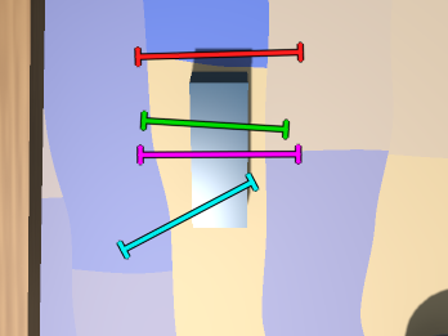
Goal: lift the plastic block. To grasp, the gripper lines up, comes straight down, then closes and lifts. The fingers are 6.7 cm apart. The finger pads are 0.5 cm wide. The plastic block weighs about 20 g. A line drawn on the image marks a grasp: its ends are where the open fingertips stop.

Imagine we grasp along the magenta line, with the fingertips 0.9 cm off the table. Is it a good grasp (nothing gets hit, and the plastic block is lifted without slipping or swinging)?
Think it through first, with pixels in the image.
Open fingertips: [140, 154] and [298, 154]
Way in: clear.
The fingers overlap it by 0.5 cm from their tips.
Width at the pads: 2.3 cm
Once gripped, the pads press on it head-on.
Weight: about 20 g
Center of mass: [219, 150], 0.1 cm horizontally from the middle of where it's gripped
The pads can hold that.
Answer: Yes
